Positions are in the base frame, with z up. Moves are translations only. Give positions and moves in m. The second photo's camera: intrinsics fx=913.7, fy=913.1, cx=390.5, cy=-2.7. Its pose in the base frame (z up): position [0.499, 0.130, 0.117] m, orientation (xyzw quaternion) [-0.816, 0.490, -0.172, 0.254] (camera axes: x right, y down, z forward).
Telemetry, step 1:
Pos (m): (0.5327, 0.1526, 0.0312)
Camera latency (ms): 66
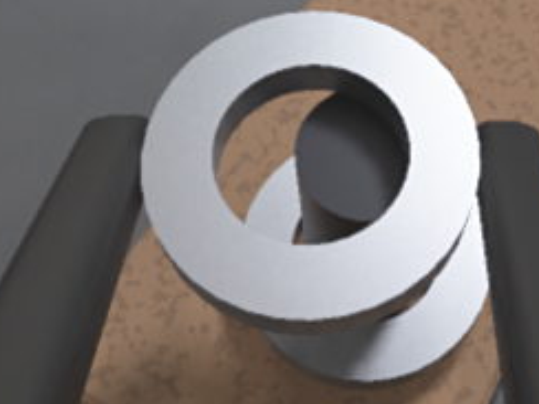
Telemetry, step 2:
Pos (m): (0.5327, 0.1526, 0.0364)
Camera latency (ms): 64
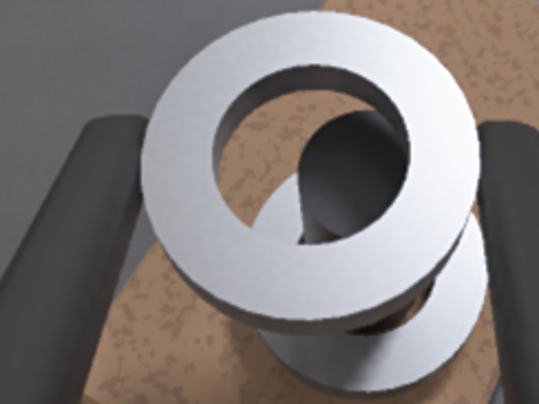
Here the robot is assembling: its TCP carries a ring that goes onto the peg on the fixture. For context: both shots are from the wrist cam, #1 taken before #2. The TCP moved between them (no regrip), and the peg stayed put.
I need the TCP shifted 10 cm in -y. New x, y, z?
(0.5327, 0.0526, 0.0364)
